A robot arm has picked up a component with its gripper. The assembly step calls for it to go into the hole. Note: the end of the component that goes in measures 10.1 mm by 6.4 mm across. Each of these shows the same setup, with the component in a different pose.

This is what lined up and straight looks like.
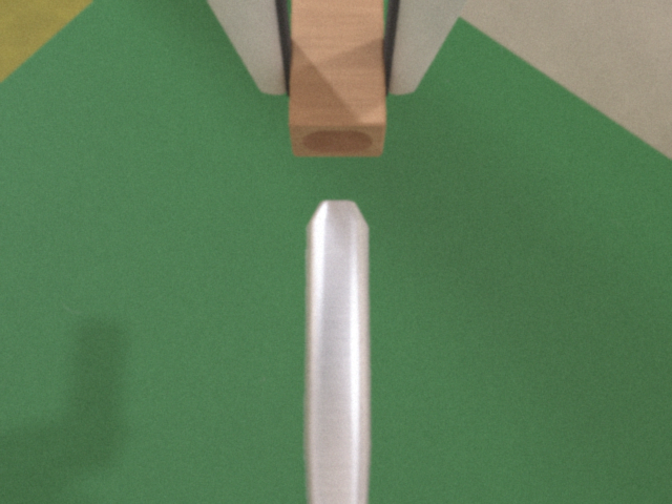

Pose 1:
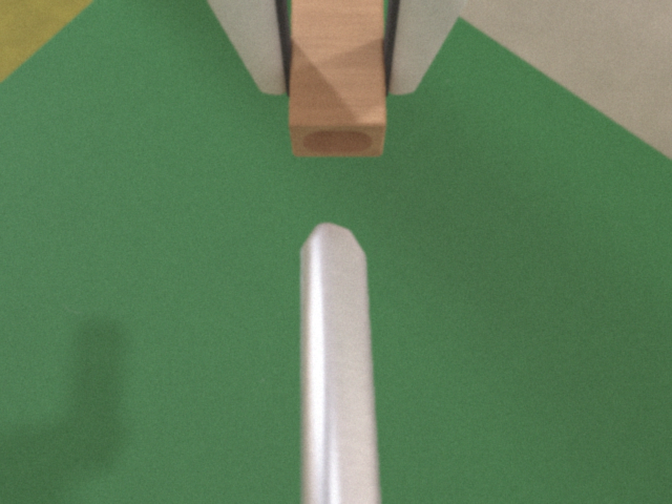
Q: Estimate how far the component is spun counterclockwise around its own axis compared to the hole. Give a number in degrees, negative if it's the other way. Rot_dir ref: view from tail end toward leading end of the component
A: -33
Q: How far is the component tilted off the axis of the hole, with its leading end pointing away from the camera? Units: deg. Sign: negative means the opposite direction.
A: +16
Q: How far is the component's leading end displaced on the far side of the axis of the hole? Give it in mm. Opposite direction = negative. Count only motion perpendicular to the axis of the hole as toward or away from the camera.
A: -9.2
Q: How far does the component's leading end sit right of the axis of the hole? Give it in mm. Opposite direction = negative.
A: -0.7

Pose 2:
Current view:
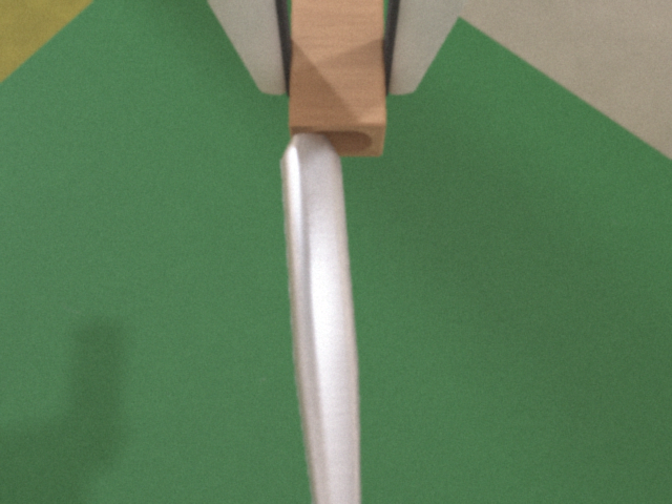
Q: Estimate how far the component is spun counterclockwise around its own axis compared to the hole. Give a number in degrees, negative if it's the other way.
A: -21
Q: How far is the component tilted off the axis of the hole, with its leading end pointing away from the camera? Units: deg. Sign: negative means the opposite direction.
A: -3
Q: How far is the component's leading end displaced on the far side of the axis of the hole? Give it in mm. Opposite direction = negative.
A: -2.4
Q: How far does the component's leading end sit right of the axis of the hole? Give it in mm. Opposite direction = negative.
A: -4.8

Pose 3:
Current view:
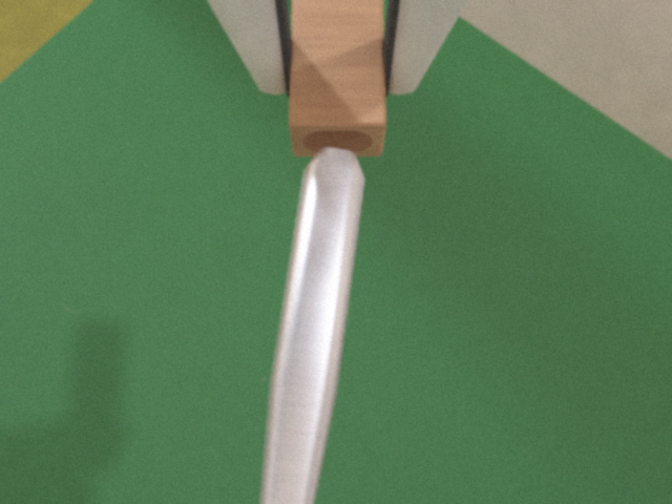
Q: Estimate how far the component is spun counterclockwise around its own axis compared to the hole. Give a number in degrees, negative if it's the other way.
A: -5
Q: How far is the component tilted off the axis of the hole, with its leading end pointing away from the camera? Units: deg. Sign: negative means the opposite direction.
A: 0
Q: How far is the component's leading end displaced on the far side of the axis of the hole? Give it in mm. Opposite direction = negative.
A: -2.8
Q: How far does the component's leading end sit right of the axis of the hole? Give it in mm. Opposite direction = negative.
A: 0.0

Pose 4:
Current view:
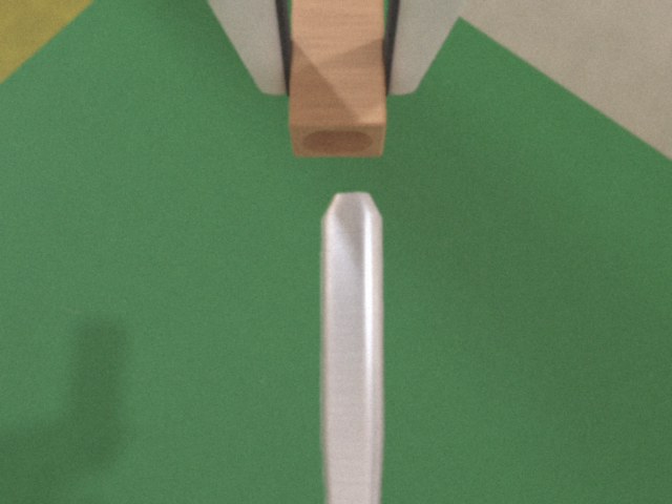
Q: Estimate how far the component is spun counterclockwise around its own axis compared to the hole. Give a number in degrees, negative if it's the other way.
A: +15
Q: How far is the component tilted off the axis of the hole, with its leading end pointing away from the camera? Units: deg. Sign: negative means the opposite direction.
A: -7
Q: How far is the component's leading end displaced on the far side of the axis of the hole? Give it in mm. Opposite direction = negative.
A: -0.6
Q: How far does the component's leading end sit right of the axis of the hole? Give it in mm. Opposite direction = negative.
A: +2.3

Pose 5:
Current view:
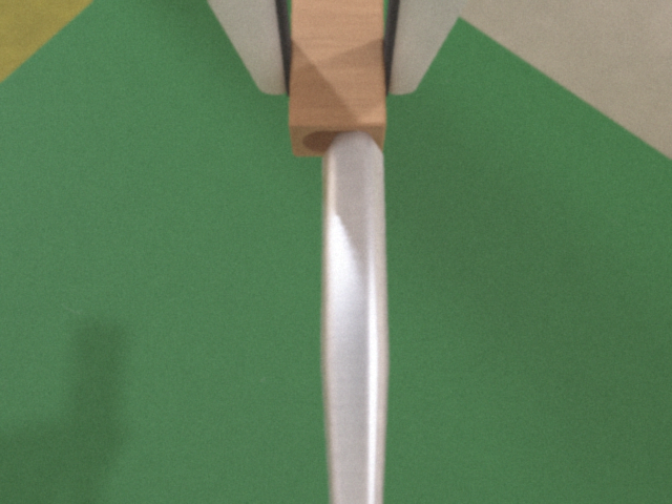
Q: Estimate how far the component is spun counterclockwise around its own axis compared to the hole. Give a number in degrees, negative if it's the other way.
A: +11
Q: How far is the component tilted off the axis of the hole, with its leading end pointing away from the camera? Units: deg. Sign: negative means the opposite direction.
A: +5
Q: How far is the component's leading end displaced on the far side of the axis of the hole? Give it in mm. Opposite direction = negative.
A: -2.2
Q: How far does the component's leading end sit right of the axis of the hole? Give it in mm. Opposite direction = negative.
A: +2.6

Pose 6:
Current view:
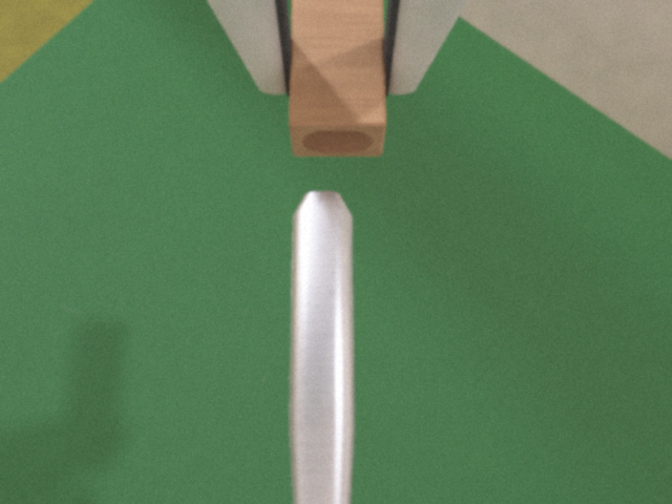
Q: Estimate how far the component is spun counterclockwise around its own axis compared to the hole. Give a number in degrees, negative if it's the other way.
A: +4
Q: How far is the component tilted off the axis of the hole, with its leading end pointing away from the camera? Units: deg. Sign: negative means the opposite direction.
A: +3
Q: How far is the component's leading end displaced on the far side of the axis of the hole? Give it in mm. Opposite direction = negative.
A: +3.0
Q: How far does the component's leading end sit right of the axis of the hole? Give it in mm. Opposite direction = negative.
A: -2.6

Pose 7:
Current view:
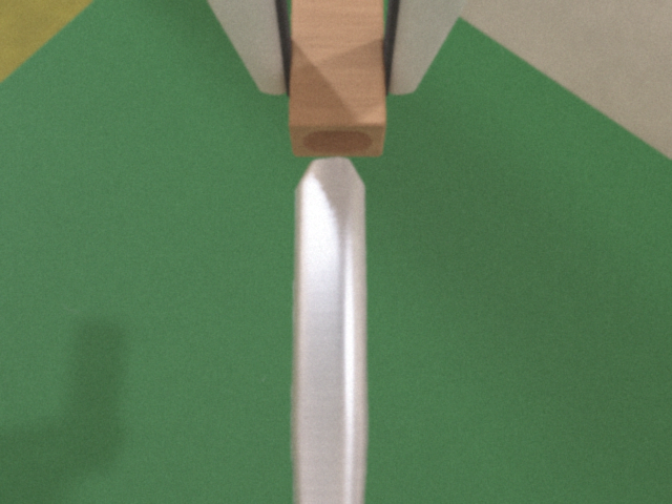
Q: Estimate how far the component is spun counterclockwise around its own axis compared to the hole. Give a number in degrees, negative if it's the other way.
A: +16
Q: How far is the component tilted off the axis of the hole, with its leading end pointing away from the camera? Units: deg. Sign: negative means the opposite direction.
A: 0
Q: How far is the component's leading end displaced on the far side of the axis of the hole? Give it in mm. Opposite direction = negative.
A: -14.7
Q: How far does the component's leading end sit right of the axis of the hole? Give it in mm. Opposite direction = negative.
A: -1.1
